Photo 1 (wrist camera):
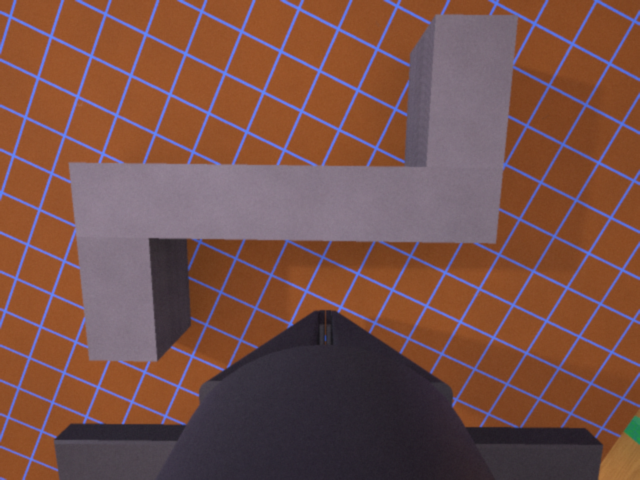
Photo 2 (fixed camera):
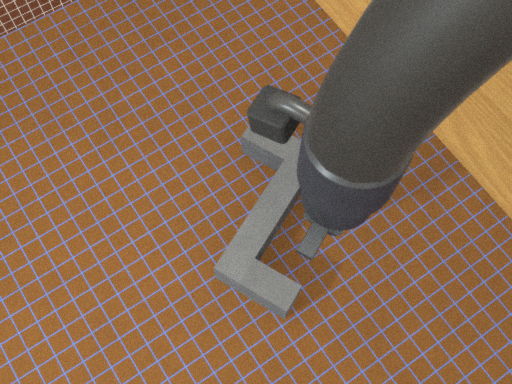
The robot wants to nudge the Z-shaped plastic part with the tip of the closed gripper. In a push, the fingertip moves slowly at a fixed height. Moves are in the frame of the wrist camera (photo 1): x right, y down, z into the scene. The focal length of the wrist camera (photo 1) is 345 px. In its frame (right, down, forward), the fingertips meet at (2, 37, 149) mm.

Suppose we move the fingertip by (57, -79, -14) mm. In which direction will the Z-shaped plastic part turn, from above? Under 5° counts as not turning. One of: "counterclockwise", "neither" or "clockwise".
counterclockwise

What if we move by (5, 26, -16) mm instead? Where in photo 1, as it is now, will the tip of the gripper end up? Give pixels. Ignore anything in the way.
(339, 402)

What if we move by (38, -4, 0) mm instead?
(414, 316)

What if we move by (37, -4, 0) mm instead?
(410, 316)
